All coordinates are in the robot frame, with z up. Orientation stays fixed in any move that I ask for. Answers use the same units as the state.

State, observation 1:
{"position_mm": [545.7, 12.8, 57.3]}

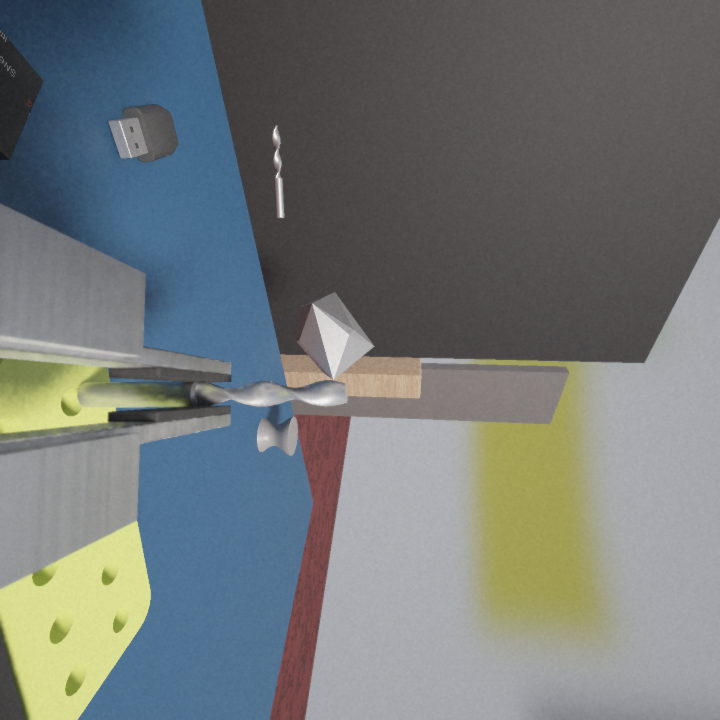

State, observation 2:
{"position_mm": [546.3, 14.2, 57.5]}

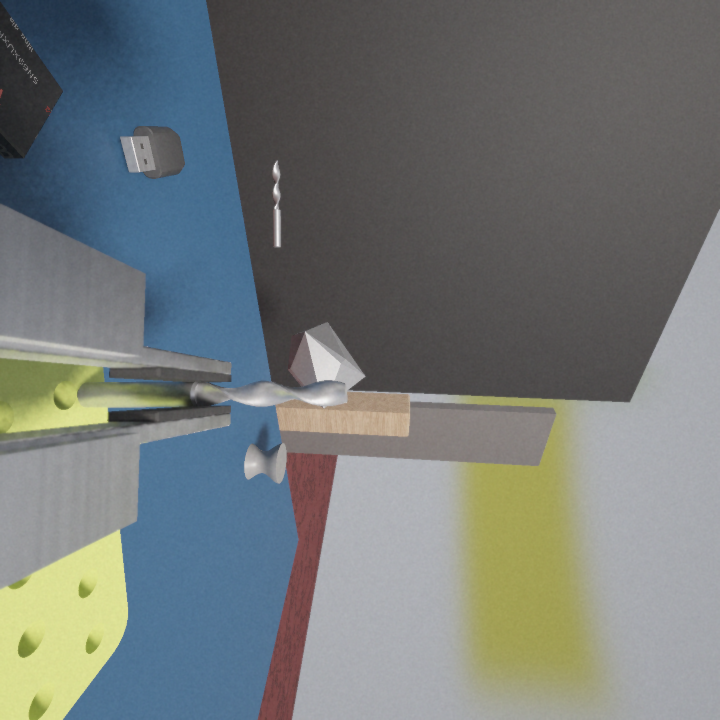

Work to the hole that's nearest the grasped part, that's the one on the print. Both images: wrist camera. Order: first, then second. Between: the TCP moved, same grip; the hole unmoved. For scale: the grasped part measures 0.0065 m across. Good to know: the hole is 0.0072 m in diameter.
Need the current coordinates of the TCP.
[546.3, 14.2, 57.5]
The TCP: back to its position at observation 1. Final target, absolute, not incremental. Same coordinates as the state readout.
[545.7, 12.8, 57.3]
